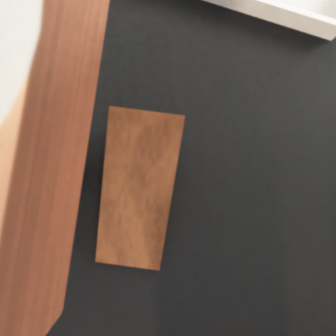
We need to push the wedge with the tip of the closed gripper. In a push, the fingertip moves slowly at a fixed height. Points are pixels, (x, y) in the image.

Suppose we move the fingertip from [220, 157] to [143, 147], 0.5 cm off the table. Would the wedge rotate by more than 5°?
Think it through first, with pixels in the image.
In the image, it goes mostly left.
The center of mass is at [139, 174].
The push's line passes above the center of mass.
Pushing left, above the center of mass, turns it counterclockwise.
Answer: Yes
